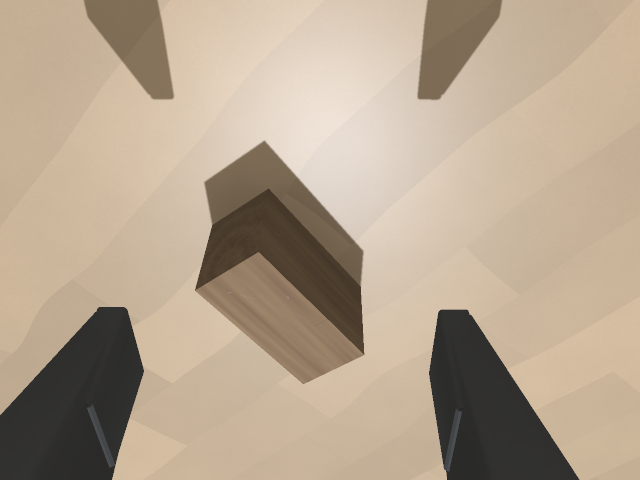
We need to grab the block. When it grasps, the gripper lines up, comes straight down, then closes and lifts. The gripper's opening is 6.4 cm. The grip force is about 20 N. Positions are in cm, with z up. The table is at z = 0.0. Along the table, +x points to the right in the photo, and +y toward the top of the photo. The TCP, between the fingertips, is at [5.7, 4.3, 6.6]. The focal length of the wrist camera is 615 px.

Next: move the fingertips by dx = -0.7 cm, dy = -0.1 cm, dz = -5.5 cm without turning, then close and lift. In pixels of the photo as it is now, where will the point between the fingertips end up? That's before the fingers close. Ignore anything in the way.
[273, 203]

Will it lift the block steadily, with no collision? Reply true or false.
false

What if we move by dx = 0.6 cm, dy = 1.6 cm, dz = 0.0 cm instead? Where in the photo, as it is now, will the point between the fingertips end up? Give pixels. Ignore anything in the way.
[313, 286]

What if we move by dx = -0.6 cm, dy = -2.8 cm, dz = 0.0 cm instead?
[263, 420]

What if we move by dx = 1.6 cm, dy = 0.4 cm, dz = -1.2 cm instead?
[356, 290]

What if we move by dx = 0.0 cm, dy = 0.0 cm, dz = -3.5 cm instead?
[292, 241]

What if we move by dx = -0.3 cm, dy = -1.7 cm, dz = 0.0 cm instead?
[275, 390]

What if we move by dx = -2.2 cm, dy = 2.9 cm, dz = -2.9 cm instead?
[189, 155]

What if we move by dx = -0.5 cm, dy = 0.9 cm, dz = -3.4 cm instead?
[272, 214]

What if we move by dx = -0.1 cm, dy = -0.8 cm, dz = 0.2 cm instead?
[281, 373]
